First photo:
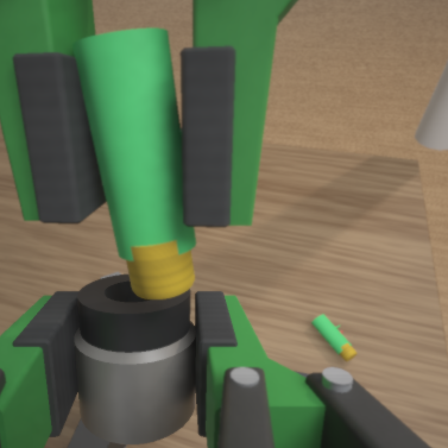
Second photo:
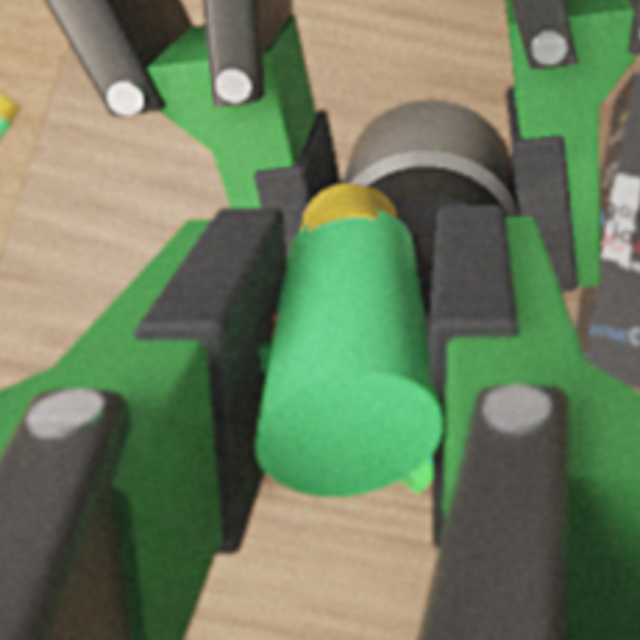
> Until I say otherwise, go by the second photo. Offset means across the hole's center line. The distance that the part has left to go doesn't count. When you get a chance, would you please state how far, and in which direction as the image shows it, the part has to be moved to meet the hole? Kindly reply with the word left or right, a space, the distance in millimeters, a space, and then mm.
right 11.2 mm
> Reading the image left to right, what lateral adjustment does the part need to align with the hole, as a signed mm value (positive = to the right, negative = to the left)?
+11.2 mm
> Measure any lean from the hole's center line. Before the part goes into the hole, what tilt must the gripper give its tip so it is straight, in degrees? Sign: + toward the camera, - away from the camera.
+9.2°
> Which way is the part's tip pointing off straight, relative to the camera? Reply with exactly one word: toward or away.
away
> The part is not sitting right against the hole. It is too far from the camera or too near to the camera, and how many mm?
Too near to the camera, by 10.7 mm.
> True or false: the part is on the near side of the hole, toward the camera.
True
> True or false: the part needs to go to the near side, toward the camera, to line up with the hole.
False
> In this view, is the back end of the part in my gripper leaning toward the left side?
No
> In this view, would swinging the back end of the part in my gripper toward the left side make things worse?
No
